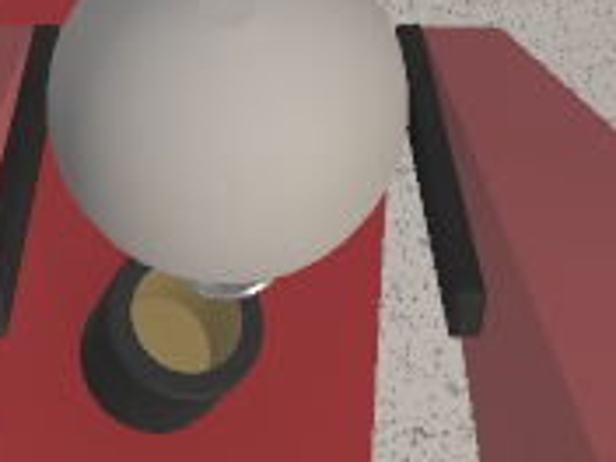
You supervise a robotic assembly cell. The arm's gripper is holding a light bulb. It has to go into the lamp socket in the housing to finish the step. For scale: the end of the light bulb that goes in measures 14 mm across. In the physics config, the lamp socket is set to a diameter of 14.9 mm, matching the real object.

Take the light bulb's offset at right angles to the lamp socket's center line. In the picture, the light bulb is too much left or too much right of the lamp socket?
Too much left
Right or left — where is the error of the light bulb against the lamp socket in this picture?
Left
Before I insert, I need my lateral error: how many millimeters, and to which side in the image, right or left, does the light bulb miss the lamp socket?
4.2 mm, left
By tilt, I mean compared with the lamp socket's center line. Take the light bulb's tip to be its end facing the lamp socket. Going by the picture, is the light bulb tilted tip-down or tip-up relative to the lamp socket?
tip-up
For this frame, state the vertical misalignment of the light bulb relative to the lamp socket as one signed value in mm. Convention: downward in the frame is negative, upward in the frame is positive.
-2.6 mm
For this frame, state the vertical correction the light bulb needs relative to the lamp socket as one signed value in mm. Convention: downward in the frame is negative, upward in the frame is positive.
+2.6 mm
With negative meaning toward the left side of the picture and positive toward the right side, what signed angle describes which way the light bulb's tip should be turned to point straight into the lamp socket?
-18.1°
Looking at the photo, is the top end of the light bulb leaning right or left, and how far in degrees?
Left, 18.1°
